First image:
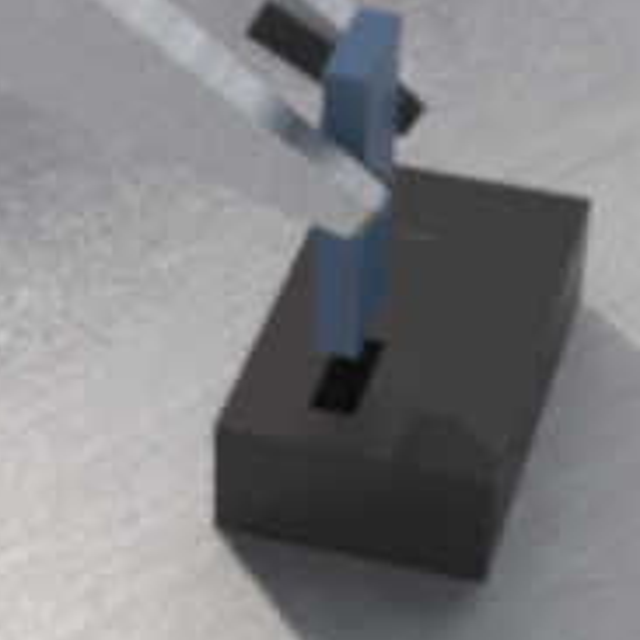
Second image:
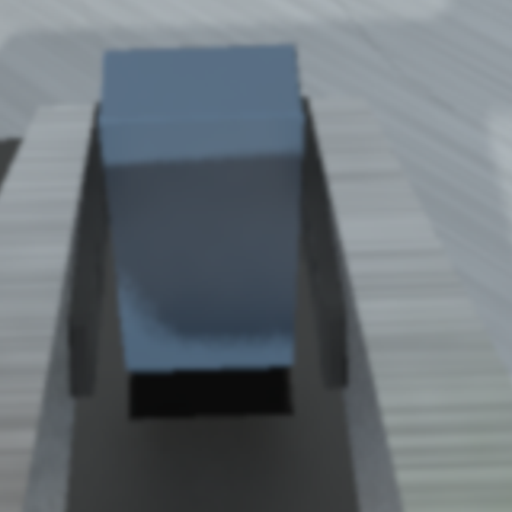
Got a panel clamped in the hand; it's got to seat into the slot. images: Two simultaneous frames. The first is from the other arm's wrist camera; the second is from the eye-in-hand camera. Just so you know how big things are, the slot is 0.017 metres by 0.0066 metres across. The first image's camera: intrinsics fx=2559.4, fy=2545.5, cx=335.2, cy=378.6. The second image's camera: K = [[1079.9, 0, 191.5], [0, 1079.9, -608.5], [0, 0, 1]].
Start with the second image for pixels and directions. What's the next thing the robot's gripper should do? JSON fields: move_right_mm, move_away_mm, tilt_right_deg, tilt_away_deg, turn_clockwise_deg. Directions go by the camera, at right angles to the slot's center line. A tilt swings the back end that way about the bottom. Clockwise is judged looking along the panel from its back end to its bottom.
{"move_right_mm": 0.0, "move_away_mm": -0.1, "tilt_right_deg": 0, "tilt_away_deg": 0, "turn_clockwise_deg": 0}
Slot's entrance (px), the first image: (347, 374)
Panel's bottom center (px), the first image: (350, 318)
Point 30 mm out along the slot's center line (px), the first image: (355, 193)
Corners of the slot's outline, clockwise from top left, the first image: (340, 332), (387, 341), (355, 417), (307, 408)
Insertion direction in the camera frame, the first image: [-0.03, 0.77, 0.64]
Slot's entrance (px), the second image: (210, 376)
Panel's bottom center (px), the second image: (208, 331)
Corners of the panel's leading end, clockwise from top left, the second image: (128, 299), (287, 294), (292, 365), (126, 371)
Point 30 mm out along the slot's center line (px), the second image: (206, 226)
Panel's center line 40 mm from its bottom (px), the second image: (201, 100)
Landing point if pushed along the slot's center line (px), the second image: (209, 375)
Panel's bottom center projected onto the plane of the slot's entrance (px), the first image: (348, 374)
